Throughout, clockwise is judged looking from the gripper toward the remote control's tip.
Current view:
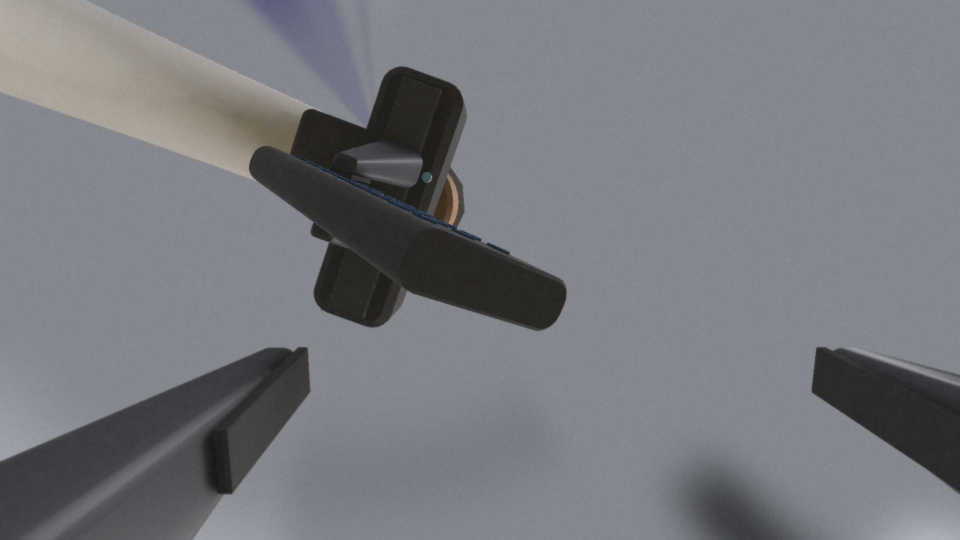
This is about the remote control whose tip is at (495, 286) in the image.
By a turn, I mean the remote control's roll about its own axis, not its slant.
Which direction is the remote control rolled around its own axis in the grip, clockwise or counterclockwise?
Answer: Counterclockwise
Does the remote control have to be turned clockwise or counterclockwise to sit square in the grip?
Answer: Clockwise
